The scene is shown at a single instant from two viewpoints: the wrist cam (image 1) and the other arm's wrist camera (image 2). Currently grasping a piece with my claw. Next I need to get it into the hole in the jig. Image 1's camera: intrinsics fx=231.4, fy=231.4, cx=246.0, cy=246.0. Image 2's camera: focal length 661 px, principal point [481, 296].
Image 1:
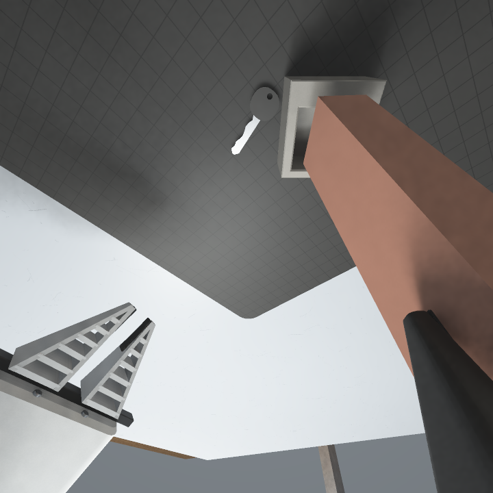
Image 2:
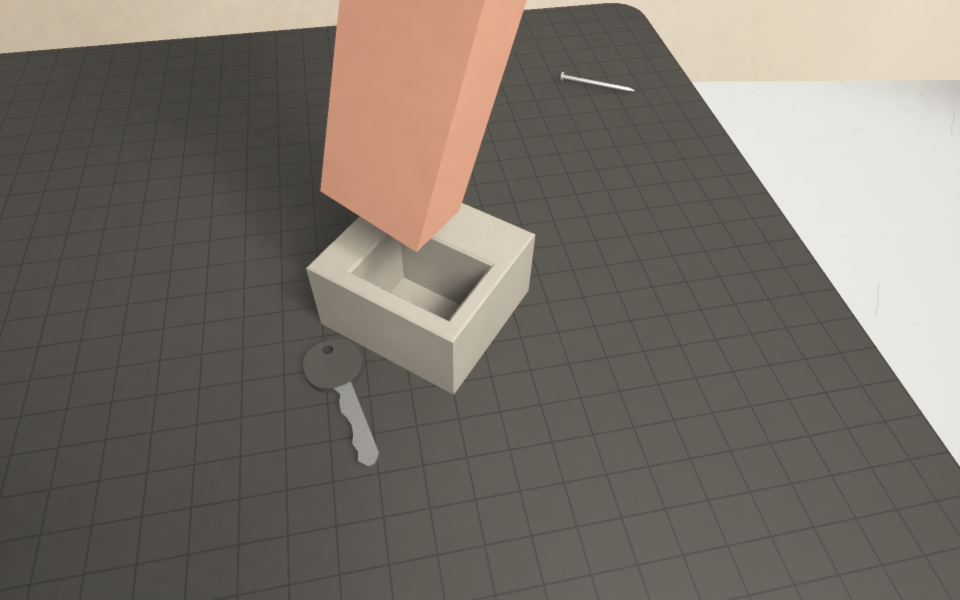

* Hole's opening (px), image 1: [315, 141]
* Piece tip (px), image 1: [331, 132]
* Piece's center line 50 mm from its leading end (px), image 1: [372, 185]
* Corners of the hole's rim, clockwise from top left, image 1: [299, 107], [344, 107], [329, 170], [291, 170]
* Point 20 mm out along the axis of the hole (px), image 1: [323, 150]
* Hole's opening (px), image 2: [421, 267]
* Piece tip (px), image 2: [391, 201]
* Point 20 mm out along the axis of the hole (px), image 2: [418, 226]
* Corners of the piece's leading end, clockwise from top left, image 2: [320, 191], [369, 155], [459, 210], [416, 252]
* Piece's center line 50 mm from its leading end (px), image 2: [420, 65]
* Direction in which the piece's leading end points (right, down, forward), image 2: [-0.25, 0.62, 0.74]
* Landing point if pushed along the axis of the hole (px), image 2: [397, 252]
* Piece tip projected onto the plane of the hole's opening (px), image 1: [321, 123]
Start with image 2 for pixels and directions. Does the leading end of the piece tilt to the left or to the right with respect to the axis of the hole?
Left
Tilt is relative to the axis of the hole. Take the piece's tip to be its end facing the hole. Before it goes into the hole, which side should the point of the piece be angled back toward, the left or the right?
It should be angled back toward the right.
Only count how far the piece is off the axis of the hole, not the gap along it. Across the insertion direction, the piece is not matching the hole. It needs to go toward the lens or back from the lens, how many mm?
Toward the lens, 8.1 mm.
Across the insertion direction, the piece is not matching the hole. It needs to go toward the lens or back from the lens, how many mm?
Toward the lens, 8.1 mm.
